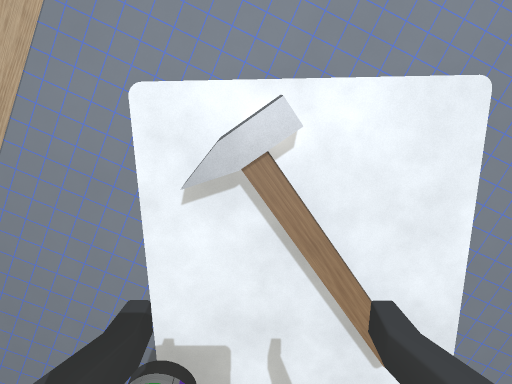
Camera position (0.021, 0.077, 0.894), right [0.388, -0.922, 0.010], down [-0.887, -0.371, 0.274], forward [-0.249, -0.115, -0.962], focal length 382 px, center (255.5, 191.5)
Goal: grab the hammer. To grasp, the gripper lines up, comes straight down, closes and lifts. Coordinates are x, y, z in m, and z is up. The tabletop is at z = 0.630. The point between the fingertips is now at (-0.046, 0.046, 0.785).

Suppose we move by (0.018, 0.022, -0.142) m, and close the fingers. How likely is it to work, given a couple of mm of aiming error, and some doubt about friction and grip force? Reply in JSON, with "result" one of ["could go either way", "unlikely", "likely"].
{"result": "could go either way"}
